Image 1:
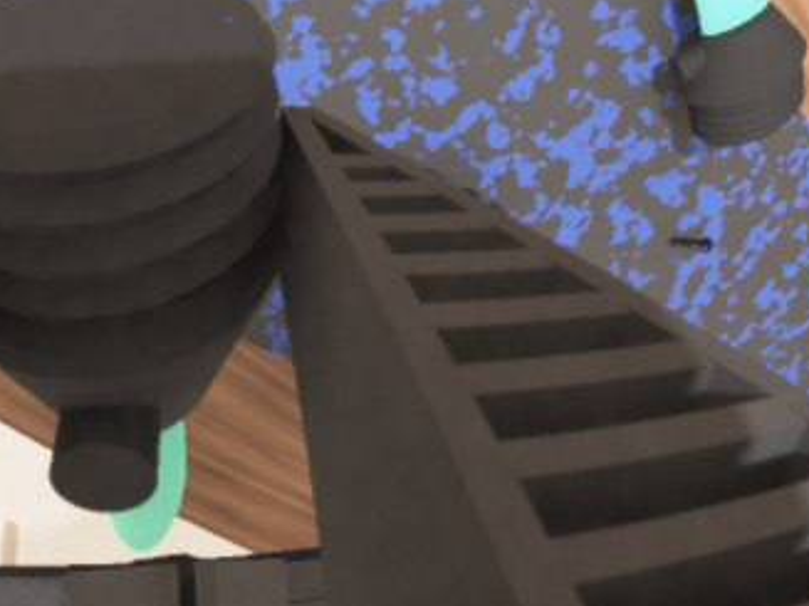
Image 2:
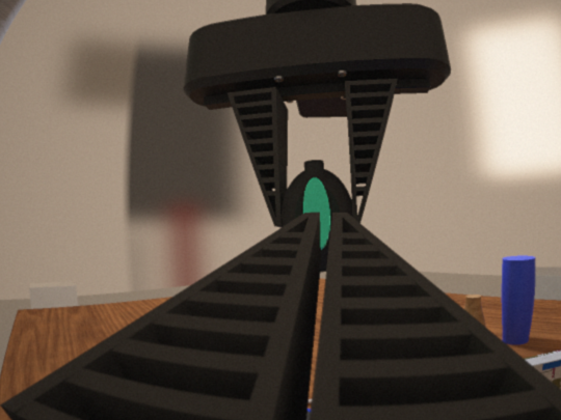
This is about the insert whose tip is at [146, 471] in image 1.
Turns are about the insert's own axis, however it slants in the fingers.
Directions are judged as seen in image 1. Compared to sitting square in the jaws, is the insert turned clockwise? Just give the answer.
Yes
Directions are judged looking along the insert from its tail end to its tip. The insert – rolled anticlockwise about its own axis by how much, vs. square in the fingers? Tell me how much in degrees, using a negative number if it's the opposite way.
-2
